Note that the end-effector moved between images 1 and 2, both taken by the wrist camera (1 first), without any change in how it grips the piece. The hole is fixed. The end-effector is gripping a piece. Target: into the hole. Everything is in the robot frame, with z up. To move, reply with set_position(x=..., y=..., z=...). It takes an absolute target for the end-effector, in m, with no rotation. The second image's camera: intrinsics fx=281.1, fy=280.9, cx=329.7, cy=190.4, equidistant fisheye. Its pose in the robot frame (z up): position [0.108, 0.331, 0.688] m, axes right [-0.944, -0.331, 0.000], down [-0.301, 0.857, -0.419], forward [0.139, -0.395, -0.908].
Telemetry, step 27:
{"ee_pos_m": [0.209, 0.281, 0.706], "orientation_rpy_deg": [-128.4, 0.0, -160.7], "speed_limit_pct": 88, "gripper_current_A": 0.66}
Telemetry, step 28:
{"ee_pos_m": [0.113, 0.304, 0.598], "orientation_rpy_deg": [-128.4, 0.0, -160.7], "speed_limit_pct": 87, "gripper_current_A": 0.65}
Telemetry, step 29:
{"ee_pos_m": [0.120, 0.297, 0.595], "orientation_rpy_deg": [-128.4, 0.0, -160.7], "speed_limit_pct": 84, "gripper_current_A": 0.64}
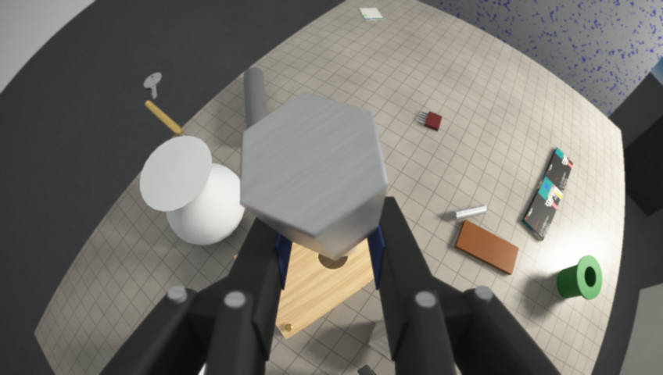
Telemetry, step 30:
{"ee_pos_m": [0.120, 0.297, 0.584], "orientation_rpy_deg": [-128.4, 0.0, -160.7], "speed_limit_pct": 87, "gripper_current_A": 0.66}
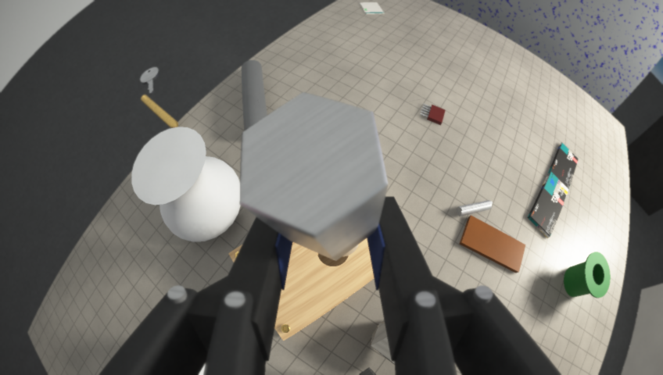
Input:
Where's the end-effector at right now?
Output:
[0.120, 0.297, 0.584]

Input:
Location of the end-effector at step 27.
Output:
[0.209, 0.281, 0.706]

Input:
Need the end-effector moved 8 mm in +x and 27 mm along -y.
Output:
set_position(x=0.128, y=0.270, z=0.584)
